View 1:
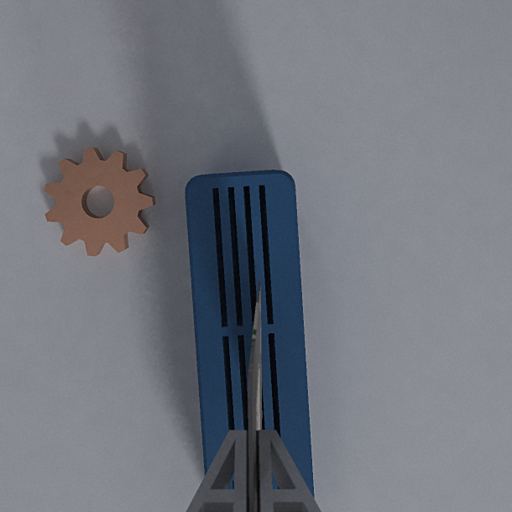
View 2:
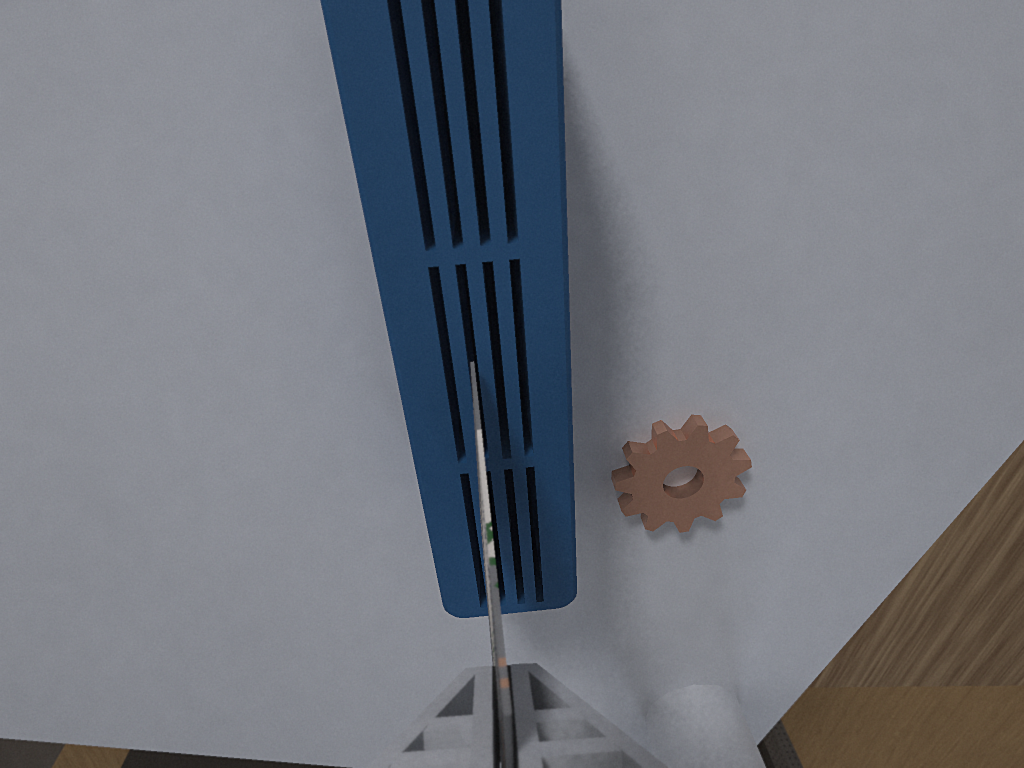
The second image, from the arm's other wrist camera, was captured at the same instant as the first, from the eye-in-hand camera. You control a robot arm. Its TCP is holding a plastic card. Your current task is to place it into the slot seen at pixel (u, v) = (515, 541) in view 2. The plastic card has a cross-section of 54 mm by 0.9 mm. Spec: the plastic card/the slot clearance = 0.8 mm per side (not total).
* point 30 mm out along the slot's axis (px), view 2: [523, 628]
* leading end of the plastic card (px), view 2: [477, 452]
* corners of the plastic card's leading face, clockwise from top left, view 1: [258, 285], [260, 285], [262, 413], [259, 413]
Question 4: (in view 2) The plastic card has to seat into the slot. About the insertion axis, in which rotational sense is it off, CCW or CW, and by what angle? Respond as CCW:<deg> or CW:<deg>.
CW:3
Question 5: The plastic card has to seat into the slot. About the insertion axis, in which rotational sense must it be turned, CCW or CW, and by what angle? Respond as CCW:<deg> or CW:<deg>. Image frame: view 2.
CCW:3
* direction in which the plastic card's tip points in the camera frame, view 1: [0.05, -0.05, 1.00]
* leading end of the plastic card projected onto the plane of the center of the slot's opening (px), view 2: [477, 445]
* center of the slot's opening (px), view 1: [235, 257]
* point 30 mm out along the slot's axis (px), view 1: [232, 273]
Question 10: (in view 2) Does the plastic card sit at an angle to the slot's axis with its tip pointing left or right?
left
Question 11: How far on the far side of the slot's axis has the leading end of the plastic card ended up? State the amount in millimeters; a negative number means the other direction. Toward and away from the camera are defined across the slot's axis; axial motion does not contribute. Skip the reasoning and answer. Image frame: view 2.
-36.3
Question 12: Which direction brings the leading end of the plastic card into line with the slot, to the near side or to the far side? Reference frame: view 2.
far side
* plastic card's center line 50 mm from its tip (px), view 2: [492, 609]
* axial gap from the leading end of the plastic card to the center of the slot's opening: 2.8 mm
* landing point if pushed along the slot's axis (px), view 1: [260, 346]
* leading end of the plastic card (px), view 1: [260, 349]
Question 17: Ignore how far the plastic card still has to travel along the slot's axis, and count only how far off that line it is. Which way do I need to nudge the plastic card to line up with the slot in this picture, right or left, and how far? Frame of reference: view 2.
Right, 9.0 mm
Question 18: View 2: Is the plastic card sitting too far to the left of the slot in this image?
Yes
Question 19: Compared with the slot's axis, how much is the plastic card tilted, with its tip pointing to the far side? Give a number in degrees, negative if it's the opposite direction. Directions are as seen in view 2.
0
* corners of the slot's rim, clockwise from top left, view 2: [503, 469], [512, 468], [525, 603], [517, 604]
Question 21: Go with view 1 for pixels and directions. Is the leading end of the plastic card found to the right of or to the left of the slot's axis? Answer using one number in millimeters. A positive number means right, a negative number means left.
10.6
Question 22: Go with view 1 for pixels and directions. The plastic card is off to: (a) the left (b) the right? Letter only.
b
